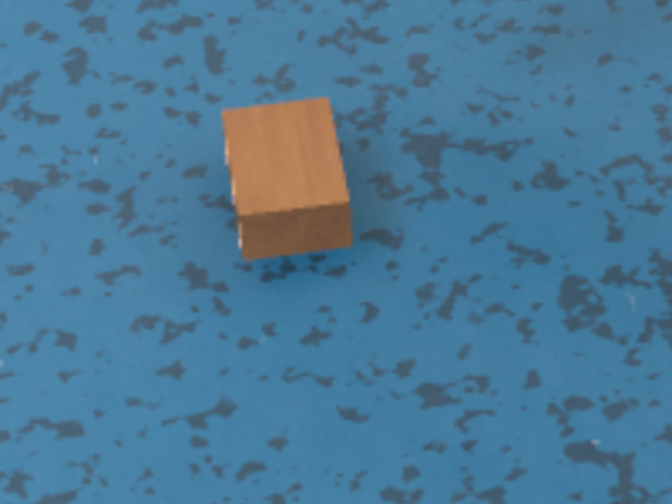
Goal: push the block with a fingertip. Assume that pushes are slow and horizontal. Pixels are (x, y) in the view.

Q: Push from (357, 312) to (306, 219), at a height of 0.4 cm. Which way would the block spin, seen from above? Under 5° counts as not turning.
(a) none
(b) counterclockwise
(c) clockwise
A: a
